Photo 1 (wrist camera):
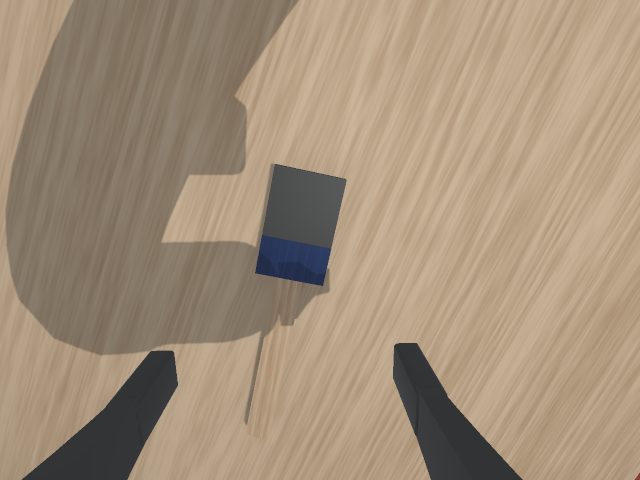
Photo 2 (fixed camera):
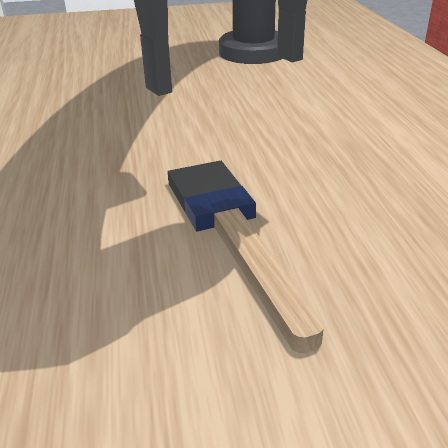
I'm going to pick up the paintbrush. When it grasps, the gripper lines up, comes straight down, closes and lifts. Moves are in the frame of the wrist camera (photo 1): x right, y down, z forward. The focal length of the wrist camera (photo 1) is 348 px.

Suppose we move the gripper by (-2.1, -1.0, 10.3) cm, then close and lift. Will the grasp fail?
No.
